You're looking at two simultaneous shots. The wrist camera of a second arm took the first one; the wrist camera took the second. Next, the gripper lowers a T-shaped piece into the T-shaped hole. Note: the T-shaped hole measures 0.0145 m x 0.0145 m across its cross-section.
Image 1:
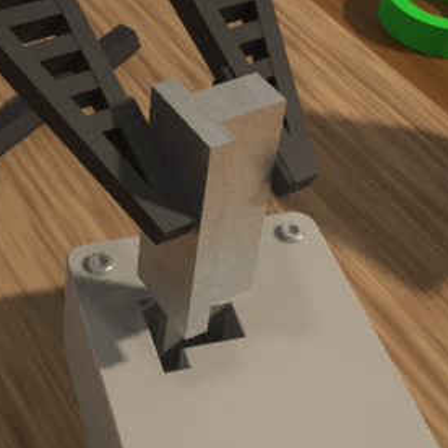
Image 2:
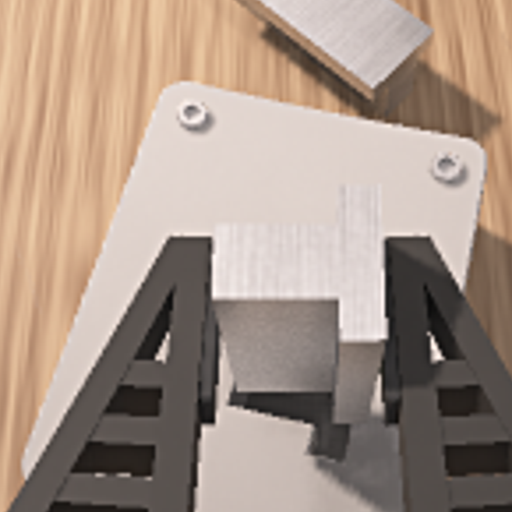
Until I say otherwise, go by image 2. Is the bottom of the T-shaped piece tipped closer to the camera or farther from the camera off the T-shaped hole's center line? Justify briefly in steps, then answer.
If it were straight, the T-shaped piece would be seen about 17° from end-on
It's seen about 14° from end-on
Its tail end leans 17 - 14 = 3° closer to the camera, so its bottom points farther from the camera
=> farther

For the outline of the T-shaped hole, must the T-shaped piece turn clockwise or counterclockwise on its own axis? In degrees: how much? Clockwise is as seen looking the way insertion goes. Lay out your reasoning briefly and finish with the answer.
Across its bottom, its midline runs from (237, 363) to (365, 363)
Matched to the T-shaped hole, that would run from (239, 349) to (364, 377)
So it's rolled about 14° counterclockwise
=> 14 degrees clockwise

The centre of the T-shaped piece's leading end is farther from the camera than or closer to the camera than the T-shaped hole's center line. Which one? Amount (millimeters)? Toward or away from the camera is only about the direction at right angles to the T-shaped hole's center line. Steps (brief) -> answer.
Image 2: bottom at (301, 364), T-shaped hole at (296, 392)
Image 1: bottom at (200, 290), T-shaped hole at (194, 326)
Let g be the gap along the axis, d the offset away from image 2's camera, and s the offset to the right in image 2
s ≈ 0.7 mm
In image 2 it looks 3.3 mm out along the axis: 0.26 g + 0.97 d - 0.01 s = 3.3
In image 1 it looks 5.5 mm out along the axis: 0.61 g - 0.59 d - 0.53 s = 5.5
Solving: g = 10.3 mm, d = 0.7 mm
=> 0.7 mm farther

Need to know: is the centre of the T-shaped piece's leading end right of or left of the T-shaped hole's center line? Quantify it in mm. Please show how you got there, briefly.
Bottom at (301, 364), T-shaped hole at (296, 392)
Gap along the axis ≈ 10.2 mm
Pushed straight in, it lands at (302, 387)
Its miss has a component of 6.0 px right
Scale that way ≈ 8.48 px/mm
Offset = 6.0 / 8.48 = 0.7 mm
=> 0.7 mm right
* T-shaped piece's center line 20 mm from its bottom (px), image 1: (213, 194)
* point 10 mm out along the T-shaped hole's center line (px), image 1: (201, 286)
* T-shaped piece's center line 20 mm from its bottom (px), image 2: (300, 315)
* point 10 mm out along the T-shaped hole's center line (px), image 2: (295, 370)
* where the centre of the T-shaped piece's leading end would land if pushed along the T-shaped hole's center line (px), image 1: (192, 330)

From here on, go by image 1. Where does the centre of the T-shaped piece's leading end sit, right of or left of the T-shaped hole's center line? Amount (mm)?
0.1 mm left
